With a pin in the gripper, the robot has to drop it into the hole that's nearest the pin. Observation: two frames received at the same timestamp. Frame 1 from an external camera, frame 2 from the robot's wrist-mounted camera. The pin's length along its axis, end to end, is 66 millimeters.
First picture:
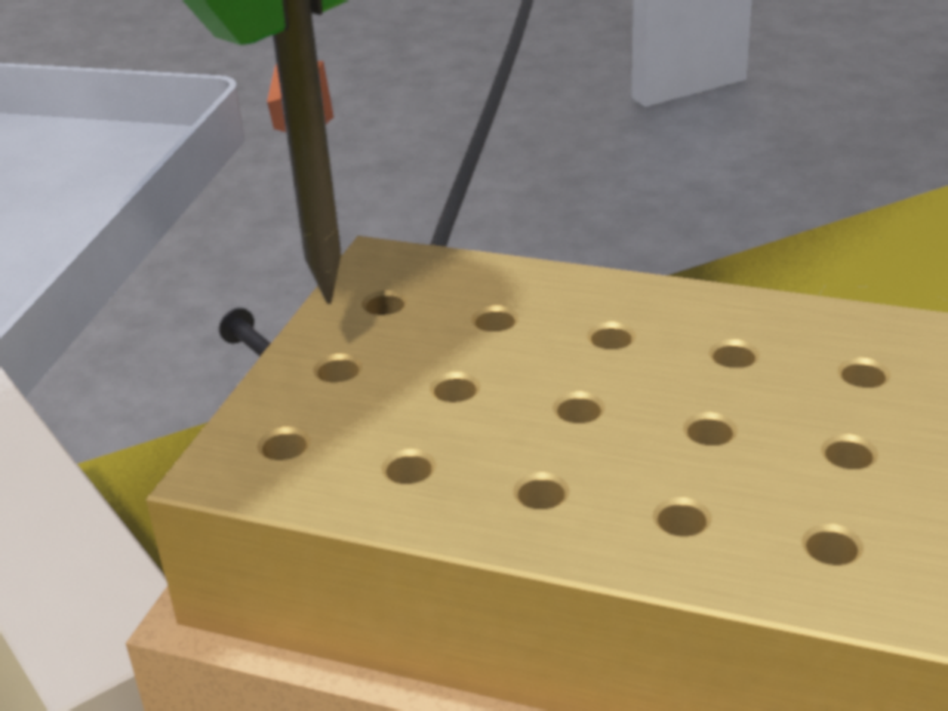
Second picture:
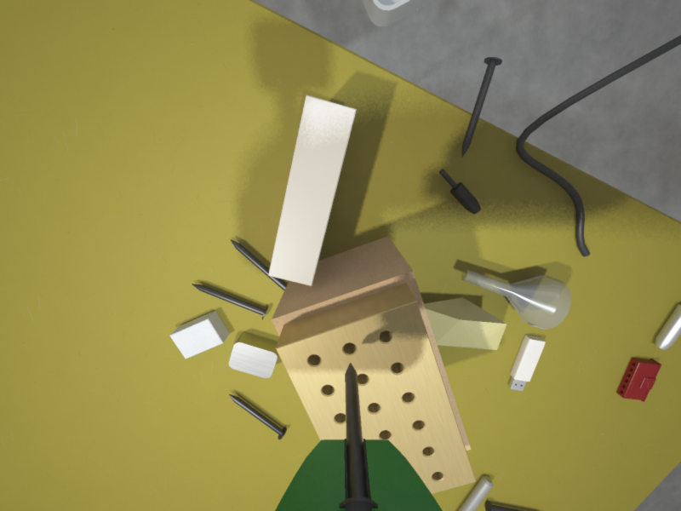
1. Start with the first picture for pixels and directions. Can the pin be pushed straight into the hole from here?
Yes. It's lined up and straight, so slide it straight in.
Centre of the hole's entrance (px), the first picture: (337, 368)
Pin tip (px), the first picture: (329, 303)
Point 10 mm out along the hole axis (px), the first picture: (330, 313)
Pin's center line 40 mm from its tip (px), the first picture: (294, 45)
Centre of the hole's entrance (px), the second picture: (349, 349)
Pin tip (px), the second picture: (350, 363)
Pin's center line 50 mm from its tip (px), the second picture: (355, 461)
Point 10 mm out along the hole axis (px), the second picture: (350, 361)
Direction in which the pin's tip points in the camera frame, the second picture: [0.00, -0.27, 0.96]
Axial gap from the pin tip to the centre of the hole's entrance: 11.8 mm
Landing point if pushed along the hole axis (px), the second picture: (349, 349)
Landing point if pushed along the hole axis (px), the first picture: (337, 368)
